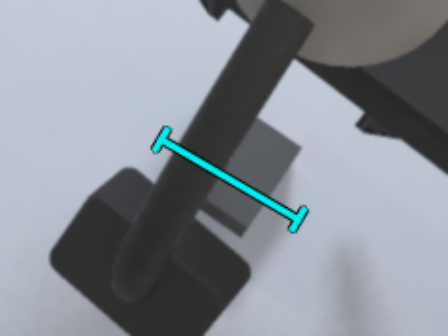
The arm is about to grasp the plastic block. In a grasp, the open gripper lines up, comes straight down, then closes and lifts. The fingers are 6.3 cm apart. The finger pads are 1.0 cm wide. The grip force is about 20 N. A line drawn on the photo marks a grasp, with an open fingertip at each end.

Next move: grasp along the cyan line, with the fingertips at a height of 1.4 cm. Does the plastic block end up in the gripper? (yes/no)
yes
